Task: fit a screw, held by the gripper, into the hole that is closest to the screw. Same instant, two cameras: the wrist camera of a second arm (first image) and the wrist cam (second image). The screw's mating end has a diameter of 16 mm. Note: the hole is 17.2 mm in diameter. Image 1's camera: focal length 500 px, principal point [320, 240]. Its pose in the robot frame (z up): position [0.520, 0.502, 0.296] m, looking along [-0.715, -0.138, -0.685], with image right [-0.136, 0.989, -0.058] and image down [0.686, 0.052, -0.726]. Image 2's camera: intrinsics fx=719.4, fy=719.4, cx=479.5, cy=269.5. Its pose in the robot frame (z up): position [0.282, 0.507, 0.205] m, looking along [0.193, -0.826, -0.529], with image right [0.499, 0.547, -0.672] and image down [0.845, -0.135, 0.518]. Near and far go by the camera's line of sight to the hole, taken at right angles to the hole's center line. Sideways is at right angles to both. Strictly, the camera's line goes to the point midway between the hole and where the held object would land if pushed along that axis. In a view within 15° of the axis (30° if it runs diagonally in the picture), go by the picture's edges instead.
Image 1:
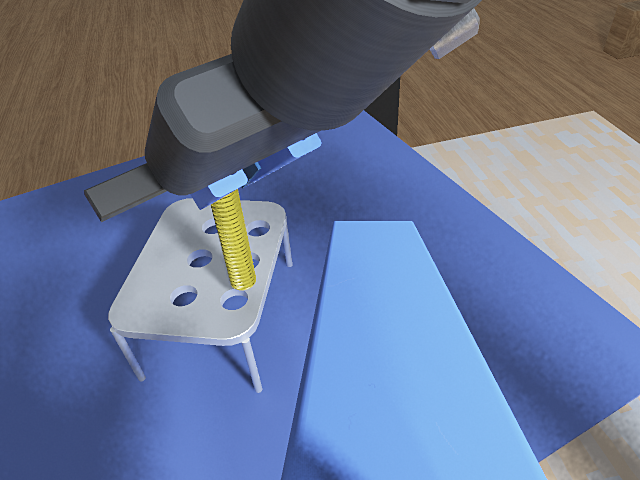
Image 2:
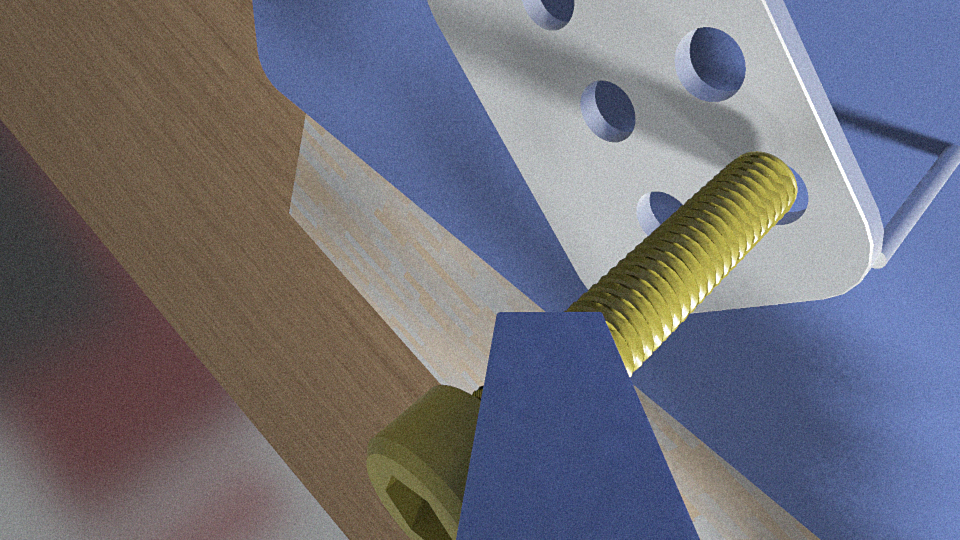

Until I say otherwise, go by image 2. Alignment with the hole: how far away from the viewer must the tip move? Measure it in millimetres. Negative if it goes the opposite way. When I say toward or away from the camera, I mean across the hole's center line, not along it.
8.2
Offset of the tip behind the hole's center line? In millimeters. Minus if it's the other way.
-8.2
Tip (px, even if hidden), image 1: [243, 281]
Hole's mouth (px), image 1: [234, 299]
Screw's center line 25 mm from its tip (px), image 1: [236, 252]
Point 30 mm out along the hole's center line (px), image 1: [224, 265]
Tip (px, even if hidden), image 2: [762, 183]
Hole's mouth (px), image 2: [770, 192]
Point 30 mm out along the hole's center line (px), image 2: [705, 259]
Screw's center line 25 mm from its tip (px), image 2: [703, 240]
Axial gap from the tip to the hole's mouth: 10.1 mm
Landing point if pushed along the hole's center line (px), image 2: [783, 162]
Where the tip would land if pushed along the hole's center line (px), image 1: [246, 292]
